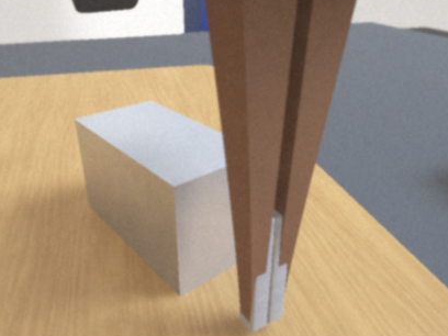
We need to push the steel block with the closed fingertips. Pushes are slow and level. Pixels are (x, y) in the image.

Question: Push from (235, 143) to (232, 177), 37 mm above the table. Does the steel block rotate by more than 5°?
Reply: Yes
